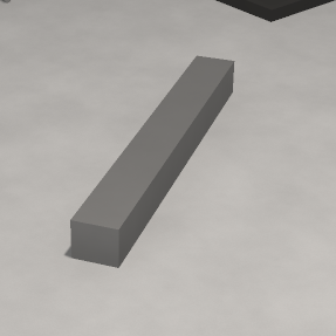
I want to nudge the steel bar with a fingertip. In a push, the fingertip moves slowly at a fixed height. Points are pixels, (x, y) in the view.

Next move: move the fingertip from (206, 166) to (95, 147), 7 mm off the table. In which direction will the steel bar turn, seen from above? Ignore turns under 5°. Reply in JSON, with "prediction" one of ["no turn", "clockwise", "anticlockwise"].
{"prediction": "clockwise"}
